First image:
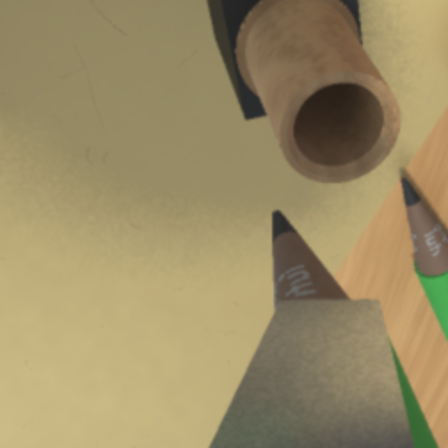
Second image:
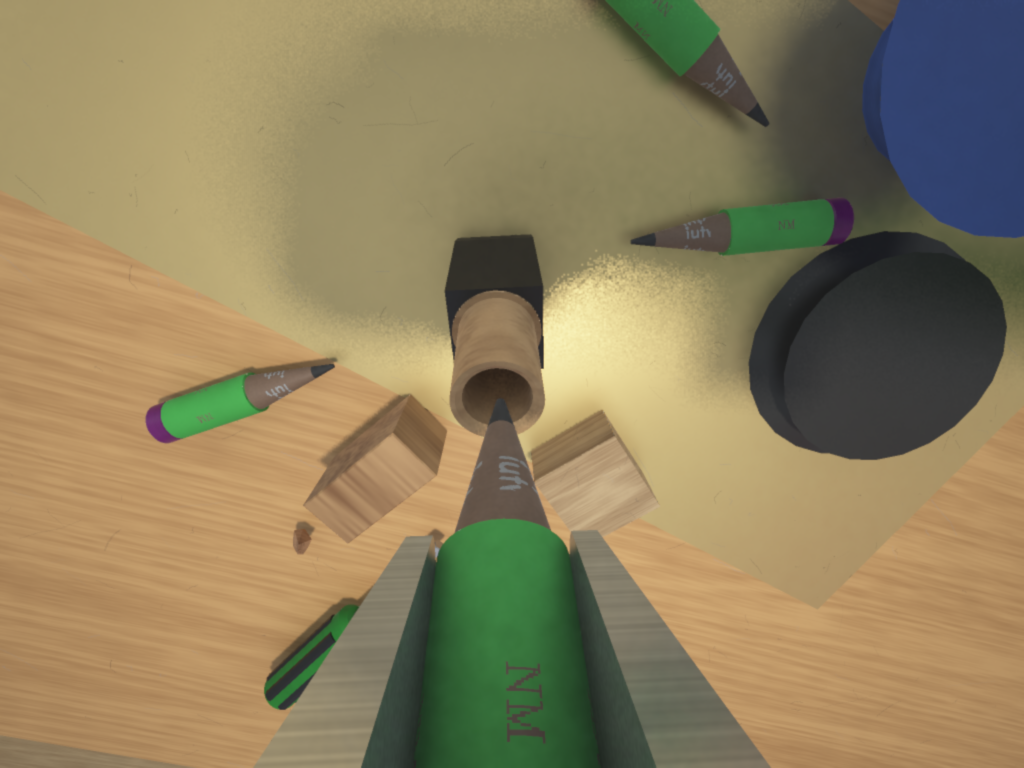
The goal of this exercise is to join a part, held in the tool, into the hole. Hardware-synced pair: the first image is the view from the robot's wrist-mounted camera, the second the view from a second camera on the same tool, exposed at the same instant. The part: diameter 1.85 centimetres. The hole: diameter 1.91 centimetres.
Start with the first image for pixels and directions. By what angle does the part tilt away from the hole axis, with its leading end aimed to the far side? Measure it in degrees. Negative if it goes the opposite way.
0
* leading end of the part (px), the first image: (276, 214)
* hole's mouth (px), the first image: (341, 129)
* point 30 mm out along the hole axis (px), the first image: (384, 212)
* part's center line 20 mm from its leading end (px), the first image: (302, 284)
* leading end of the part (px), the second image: (500, 402)
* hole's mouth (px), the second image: (497, 401)
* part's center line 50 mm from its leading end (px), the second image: (505, 655)
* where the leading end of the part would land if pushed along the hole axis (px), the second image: (499, 340)
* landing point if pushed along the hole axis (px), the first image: (250, 143)
